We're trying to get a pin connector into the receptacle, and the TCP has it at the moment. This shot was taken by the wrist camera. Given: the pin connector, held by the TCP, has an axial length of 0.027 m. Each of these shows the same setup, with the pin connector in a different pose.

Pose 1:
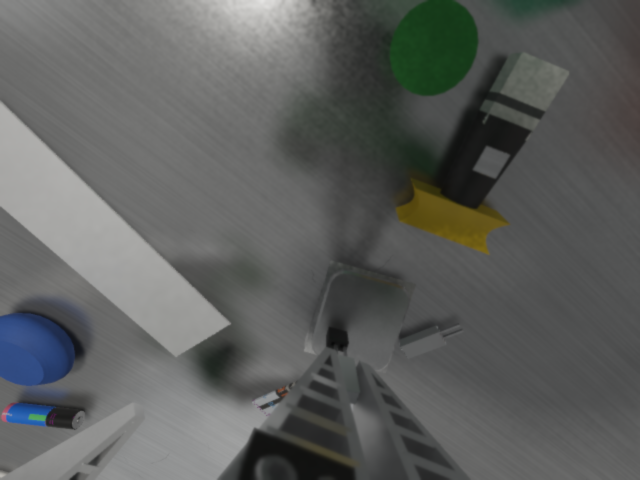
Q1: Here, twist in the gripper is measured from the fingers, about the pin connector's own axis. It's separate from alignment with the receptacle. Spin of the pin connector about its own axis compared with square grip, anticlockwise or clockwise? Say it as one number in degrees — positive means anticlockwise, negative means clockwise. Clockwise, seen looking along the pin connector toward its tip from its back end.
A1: 9.6
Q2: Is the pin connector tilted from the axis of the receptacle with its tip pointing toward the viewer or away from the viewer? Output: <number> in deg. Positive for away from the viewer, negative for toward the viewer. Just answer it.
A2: -5.0
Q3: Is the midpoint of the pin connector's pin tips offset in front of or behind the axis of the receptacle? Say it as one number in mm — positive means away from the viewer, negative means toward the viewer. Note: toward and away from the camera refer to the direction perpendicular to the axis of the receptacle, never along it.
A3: 0.6
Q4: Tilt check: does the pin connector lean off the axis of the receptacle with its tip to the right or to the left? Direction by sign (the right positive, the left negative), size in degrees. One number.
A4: -0.6
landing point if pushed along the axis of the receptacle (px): (340, 346)
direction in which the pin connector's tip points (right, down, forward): [0.00, -0.25, 0.97]

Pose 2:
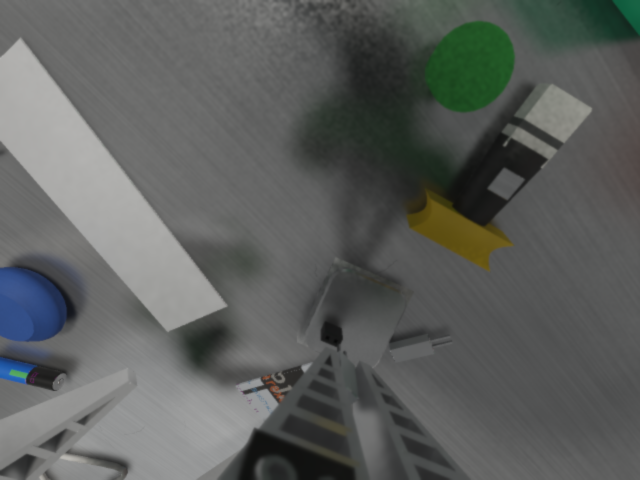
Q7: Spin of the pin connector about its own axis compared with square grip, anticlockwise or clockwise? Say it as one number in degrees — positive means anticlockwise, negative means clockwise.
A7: -24.6
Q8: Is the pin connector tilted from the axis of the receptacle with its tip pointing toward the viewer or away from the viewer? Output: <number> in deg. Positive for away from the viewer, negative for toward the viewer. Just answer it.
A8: -1.8
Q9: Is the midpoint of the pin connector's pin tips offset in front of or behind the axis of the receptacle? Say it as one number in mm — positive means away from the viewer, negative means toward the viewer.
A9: 2.1
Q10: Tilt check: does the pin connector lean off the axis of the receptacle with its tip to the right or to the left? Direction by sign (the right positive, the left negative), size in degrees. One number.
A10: 0.9
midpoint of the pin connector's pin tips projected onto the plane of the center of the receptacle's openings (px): (341, 344)
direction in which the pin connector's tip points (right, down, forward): [0.03, -0.19, 0.98]

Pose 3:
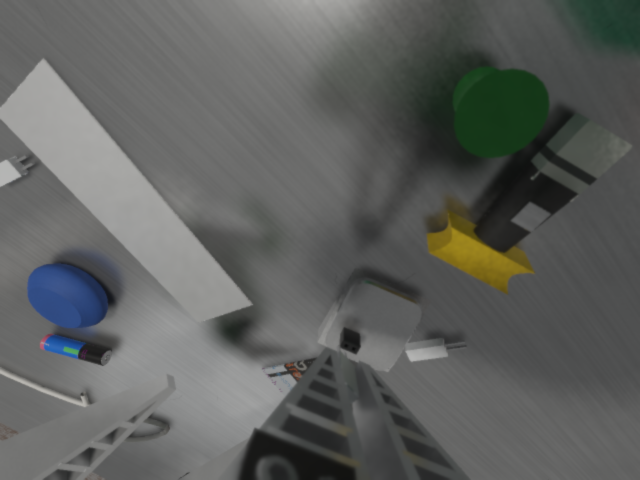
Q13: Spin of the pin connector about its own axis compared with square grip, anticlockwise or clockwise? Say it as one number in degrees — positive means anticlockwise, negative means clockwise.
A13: -24.8
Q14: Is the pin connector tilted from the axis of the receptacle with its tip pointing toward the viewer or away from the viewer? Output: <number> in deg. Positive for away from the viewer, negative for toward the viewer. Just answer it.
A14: 8.0
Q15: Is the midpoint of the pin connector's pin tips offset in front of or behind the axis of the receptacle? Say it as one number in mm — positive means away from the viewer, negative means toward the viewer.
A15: -6.6
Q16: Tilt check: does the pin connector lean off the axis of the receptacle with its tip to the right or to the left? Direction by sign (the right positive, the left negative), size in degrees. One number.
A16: -3.7
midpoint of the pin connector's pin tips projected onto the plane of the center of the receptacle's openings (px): (342, 333)
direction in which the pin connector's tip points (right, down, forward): [0.02, -0.16, 0.99]

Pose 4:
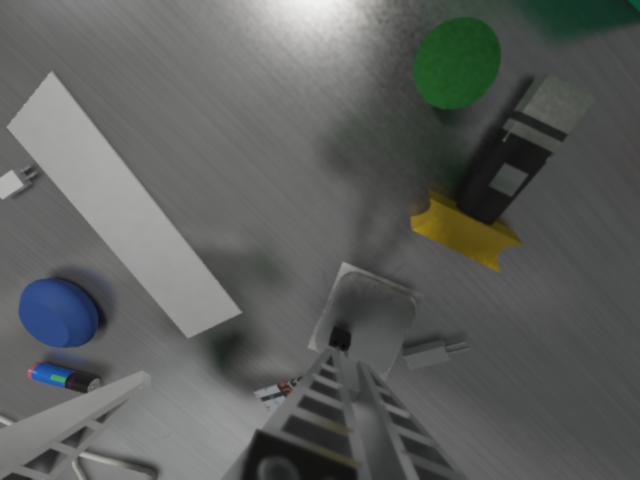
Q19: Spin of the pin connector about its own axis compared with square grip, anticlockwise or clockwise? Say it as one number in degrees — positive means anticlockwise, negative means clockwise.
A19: 0.0
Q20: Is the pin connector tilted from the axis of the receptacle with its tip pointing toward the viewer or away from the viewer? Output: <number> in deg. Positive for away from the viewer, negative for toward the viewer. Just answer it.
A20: -1.3
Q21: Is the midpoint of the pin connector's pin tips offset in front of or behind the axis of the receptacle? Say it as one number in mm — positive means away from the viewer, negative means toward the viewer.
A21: 0.5
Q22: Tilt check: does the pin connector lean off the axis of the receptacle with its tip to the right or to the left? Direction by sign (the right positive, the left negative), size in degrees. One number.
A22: -5.5
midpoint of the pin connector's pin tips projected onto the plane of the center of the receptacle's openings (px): (341, 346)
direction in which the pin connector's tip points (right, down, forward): [0.02, -0.16, 0.99]
